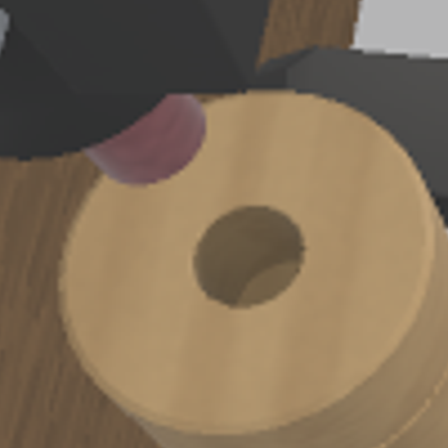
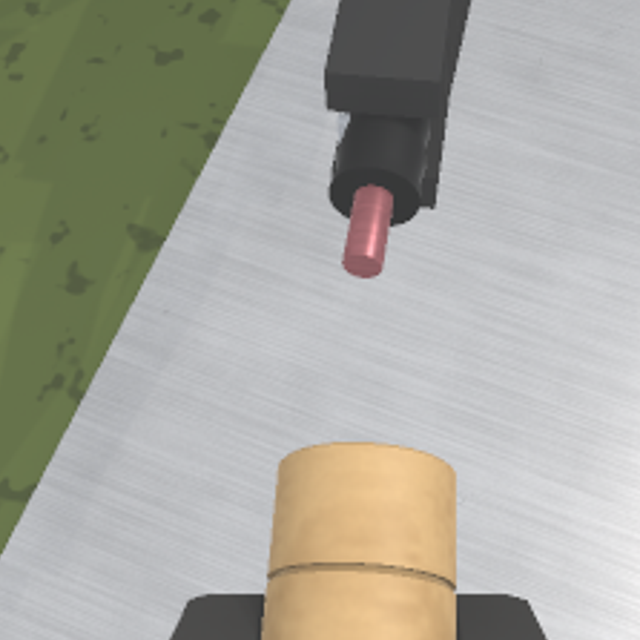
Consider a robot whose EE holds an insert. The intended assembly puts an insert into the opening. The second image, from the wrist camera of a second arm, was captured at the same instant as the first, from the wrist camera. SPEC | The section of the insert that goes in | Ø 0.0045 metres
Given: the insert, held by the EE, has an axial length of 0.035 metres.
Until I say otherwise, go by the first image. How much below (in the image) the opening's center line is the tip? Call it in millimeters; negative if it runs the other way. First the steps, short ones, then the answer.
Tip at (152, 137), opening at (248, 255)
Gap along the axis ≈ 21.8 mm
Pushed straight in, it lands at (263, 287)
Its miss has a component of 32.4 px down in the image
Scale that way ≈ 20.33 px/mm
Offset = 32.4 / 20.33 = 1.6 mm
Answer: 1.6
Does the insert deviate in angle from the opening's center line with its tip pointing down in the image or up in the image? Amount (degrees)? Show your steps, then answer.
Tip at (152, 137)
10 mm back along its center line: (57, 27)
If it were straight, that would be at (87, 48)
The difference has a component of 21.2 px up in the image
At about 25.25 px/mm, that's 21.2 / 25.25 = 0.8 mm
Its back end leans asin(0.8 / 10) = 5° that way, so its tip points down in the image
Answer: down, 5°
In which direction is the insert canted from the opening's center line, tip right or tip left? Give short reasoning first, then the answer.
Tip at (152, 137)
10 mm back along its center line: (57, 27)
If it were straight, that would be at (87, 48)
The difference has a component of 35.8 px left
At about 27.81 px/mm, that's 35.8 / 27.81 = 1.3 mm
Its back end leans asin(1.3 / 10) = 7° that way, so its tip points right
Answer: right
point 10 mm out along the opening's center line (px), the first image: (200, 190)
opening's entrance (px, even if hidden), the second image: (367, 469)
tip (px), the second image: (362, 266)
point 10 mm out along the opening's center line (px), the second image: (372, 373)
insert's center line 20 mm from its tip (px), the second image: (385, 132)
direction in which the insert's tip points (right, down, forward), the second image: [-0.14, 0.77, -0.62]
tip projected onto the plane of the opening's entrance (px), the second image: (350, 465)
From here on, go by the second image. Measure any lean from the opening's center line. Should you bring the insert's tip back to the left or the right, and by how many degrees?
The right, 5°
